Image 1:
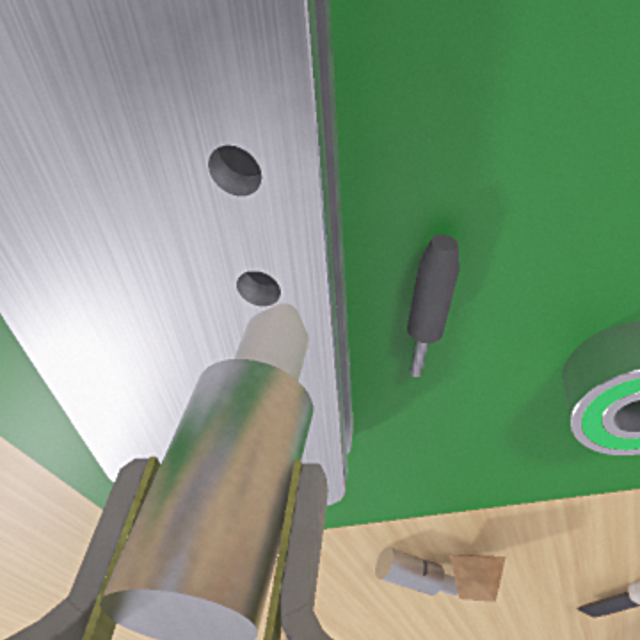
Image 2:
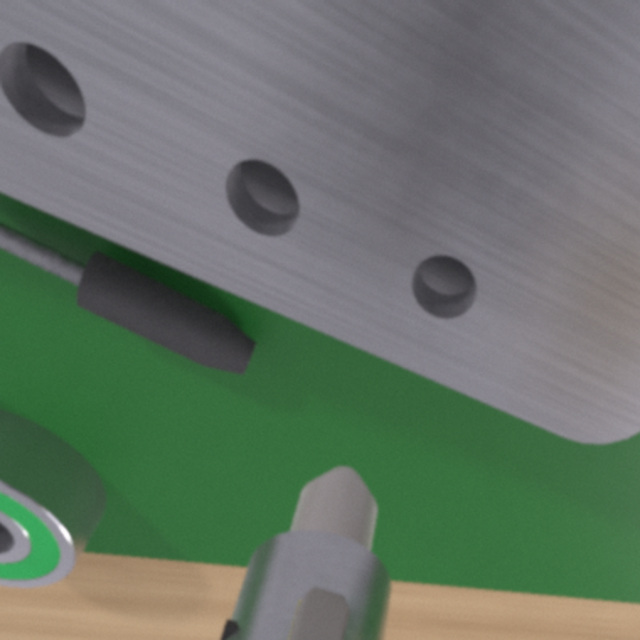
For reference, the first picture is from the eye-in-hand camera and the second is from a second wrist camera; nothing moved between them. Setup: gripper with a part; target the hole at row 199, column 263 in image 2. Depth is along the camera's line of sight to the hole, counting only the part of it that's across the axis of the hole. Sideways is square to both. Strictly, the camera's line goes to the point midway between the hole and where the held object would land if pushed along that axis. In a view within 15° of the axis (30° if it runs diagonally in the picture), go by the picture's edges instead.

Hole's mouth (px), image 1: (258, 289)
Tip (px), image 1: (286, 312)
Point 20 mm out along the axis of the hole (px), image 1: (239, 351)
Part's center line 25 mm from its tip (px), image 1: (244, 434)
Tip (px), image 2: (345, 478)
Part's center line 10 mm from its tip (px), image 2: (333, 529)
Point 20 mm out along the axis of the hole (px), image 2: (222, 267)
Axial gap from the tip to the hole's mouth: 0.032 m
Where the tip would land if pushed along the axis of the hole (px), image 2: (378, 347)
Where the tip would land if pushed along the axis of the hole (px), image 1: (313, 204)
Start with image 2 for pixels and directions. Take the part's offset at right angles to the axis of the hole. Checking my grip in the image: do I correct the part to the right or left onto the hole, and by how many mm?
Left, 22 mm
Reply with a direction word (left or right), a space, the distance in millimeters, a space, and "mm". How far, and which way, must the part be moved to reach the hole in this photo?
left 22 mm
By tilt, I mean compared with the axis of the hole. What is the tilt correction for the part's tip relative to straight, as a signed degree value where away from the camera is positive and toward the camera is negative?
-3°
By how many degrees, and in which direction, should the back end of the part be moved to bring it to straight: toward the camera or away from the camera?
3°, away from the camera
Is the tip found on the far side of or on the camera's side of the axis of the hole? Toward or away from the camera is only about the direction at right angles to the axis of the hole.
Far side
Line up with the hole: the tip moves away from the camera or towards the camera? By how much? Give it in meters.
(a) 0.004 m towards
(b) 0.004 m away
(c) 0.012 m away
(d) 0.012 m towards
d
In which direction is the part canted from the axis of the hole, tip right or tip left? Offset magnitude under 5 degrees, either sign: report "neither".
neither
